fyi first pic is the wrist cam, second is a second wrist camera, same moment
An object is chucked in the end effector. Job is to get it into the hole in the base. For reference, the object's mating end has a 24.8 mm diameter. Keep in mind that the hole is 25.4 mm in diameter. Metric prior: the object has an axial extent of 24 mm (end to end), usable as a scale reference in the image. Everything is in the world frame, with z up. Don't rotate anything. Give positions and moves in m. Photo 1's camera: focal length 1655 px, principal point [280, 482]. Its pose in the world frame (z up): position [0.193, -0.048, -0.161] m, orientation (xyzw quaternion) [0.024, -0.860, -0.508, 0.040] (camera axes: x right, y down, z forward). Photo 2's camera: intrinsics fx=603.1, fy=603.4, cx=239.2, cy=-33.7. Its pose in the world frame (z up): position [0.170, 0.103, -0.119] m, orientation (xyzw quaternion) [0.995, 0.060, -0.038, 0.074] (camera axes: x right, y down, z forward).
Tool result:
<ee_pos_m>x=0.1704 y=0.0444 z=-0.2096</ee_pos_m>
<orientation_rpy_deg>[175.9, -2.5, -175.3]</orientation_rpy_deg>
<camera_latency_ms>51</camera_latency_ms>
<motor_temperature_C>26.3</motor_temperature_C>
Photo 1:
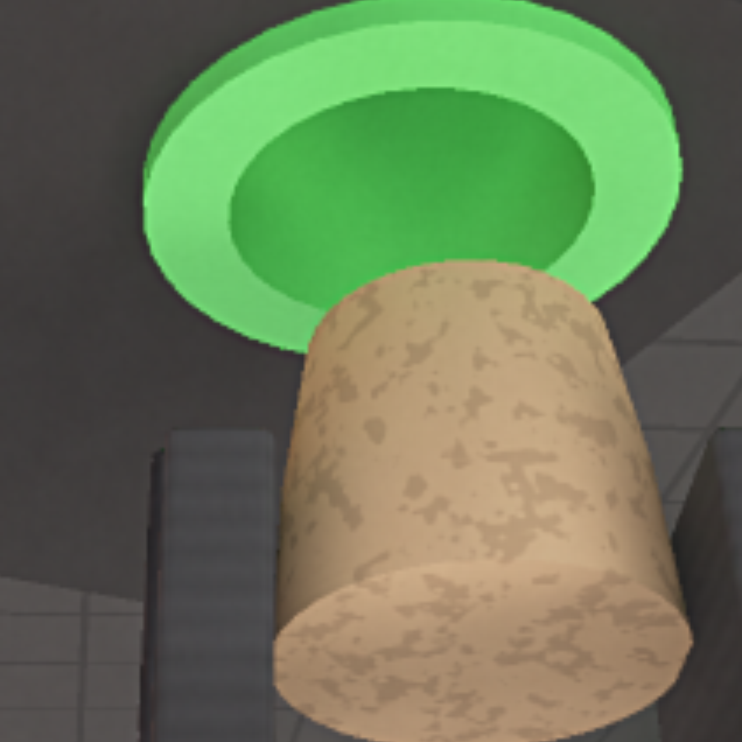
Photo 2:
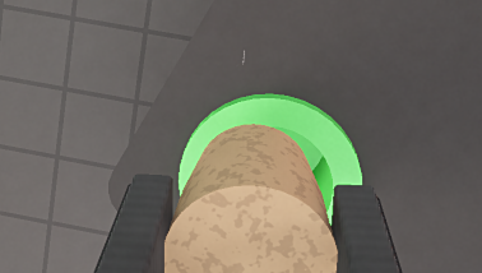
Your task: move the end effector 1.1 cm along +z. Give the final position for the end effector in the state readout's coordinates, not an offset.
x=0.1704 y=0.0444 z=-0.1986
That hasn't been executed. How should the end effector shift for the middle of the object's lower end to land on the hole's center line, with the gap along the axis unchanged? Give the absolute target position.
x=0.1739 y=0.0385 z=-0.2096
